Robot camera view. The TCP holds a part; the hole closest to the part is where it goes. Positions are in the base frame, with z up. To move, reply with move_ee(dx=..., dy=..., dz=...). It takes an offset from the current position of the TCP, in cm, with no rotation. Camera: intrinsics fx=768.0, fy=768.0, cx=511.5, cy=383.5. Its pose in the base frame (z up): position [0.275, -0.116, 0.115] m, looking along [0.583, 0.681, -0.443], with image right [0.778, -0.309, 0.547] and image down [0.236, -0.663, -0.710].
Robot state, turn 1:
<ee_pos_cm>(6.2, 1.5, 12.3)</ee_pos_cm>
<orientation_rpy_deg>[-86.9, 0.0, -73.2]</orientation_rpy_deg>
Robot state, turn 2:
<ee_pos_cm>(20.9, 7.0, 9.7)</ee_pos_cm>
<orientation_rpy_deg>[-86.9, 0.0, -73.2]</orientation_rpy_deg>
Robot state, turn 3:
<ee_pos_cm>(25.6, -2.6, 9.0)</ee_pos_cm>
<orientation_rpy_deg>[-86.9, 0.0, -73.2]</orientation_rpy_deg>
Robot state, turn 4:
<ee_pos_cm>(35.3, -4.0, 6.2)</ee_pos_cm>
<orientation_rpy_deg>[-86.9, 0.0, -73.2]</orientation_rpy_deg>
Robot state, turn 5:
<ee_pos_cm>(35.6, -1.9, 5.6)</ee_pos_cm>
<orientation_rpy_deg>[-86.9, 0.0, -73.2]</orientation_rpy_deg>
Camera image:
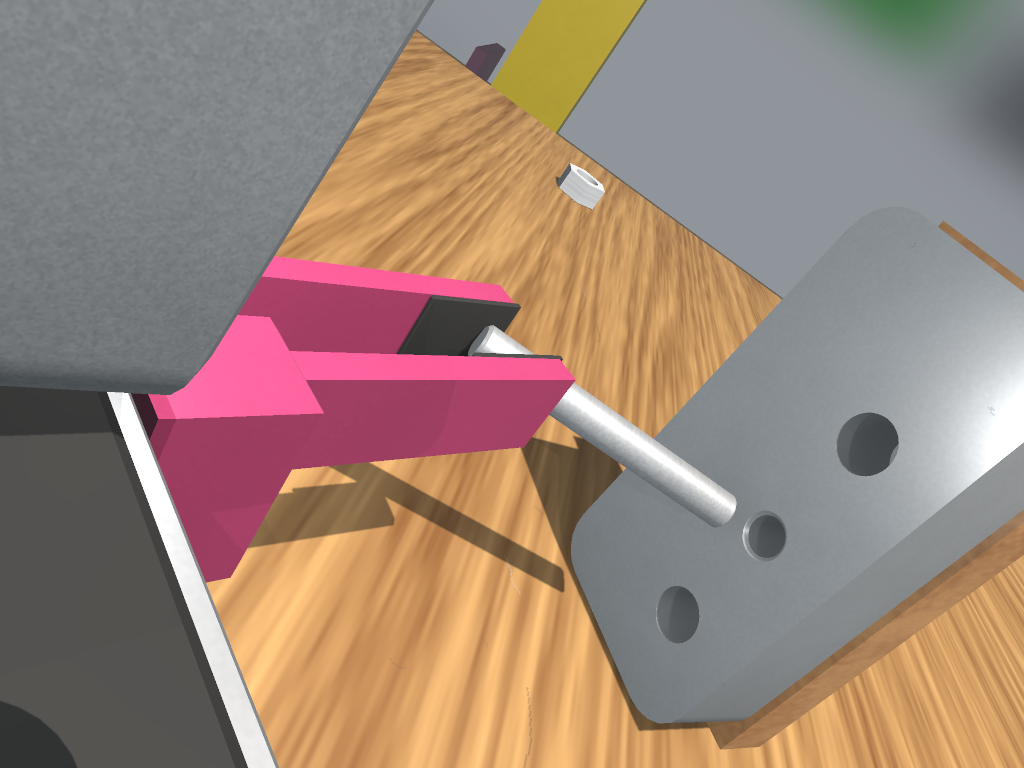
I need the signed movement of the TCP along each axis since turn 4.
(0.3, 2.1, -0.6)

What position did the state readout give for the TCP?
(35.6, -1.9, 5.6)

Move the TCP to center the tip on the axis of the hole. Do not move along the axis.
move_ee(dx=0.0, dy=-0.7, dz=0.2)

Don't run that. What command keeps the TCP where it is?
move_ee(dx=0.0, dy=0.0, dz=0.0)
